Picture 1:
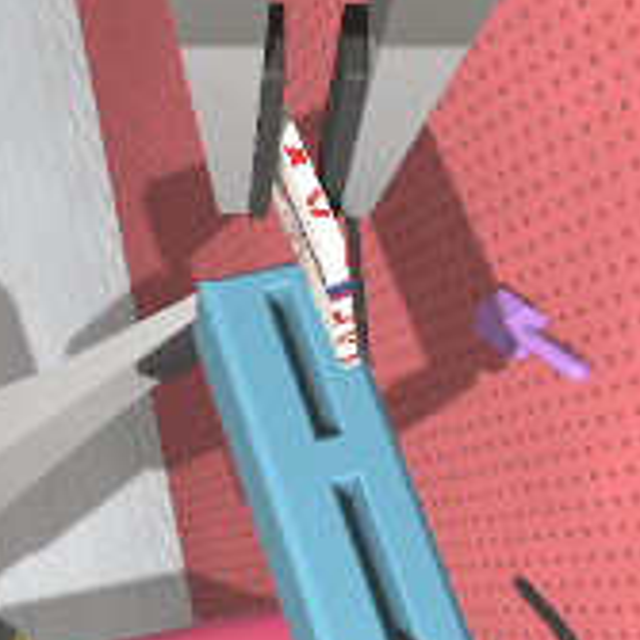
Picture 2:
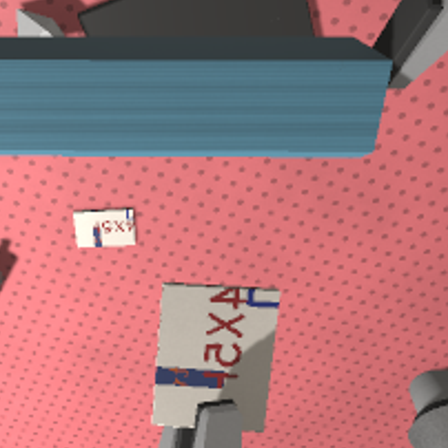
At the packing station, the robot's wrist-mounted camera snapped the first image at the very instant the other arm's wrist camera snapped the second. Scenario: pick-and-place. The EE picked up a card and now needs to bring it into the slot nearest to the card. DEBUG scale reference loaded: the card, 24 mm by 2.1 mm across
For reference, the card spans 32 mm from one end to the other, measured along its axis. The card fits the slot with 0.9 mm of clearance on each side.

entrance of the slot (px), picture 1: (303, 358)
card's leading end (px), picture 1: (316, 283)
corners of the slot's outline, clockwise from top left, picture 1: (265, 289), (290, 283), (343, 431), (317, 437)
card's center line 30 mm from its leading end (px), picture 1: (290, 150)
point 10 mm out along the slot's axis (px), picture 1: (313, 323)
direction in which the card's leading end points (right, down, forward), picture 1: [0.18, 0.26, 0.95]
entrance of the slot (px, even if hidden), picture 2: (260, 140)
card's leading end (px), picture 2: (221, 286)
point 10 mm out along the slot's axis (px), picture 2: (254, 189)
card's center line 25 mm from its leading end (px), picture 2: (210, 397)
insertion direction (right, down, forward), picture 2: [0.00, -0.87, -0.49]
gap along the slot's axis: 30 mm
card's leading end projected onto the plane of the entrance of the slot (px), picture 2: (236, 148)
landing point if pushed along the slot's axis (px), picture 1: (285, 396)

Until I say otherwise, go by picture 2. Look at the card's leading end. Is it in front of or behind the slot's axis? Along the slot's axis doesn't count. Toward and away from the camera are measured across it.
in front

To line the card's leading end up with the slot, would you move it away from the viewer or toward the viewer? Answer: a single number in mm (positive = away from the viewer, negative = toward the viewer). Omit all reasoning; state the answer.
+6

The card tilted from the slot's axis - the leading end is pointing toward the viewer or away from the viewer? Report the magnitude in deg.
away, 15°

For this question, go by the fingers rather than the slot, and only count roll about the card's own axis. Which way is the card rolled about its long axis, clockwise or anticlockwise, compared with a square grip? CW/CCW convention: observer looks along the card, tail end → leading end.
anticlockwise

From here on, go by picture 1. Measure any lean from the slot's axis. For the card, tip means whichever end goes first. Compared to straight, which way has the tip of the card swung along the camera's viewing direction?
Away from the camera

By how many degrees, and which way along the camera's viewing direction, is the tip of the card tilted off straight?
10° away from the camera
